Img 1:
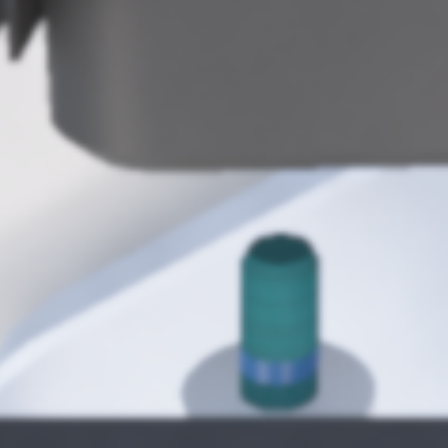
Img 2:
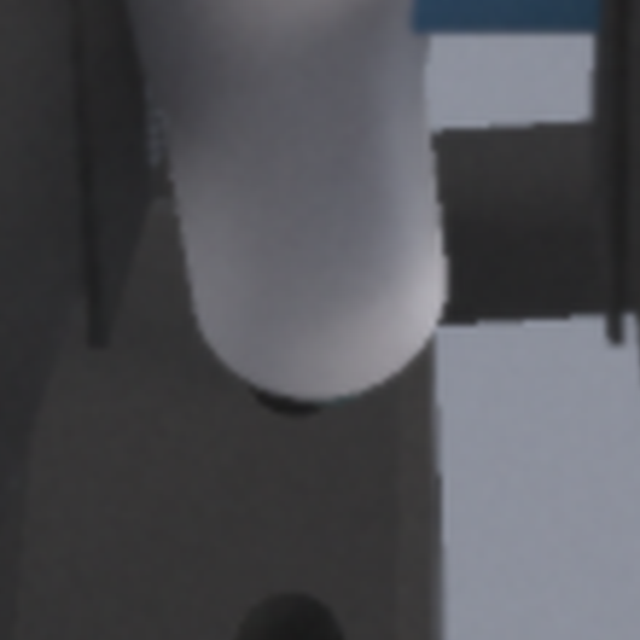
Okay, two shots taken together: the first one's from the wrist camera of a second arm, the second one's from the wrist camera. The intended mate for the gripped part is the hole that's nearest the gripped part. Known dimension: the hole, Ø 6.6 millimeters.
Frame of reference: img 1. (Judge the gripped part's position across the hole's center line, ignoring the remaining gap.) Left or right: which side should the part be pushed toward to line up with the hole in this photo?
left
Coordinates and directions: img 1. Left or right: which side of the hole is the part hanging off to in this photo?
right
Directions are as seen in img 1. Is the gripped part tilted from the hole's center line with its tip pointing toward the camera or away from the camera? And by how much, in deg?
Toward, 1 degree
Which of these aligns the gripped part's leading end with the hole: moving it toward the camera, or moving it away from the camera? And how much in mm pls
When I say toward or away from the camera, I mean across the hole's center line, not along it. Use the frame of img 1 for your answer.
Away, 3 mm
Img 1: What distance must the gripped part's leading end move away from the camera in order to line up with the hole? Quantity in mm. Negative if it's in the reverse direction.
3
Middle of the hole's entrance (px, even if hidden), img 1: (231, 131)
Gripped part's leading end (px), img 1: (280, 248)
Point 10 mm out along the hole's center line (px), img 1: (236, 257)
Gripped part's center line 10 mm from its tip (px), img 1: (279, 371)
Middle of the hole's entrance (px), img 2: (297, 366)
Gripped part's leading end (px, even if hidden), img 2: (331, 367)
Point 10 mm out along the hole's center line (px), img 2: (286, 300)
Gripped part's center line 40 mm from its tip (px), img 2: (281, 11)
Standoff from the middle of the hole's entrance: 8 mm
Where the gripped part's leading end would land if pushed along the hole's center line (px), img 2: (338, 417)
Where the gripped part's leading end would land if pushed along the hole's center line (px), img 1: (277, 146)
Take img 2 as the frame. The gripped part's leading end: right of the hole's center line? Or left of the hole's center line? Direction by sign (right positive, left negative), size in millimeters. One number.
2
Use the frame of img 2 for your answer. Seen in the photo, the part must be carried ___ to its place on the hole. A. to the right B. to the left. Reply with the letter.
B
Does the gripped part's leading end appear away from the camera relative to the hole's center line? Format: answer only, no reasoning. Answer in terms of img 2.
No
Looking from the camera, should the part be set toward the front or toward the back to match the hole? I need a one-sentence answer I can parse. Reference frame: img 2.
It should be set toward the back.
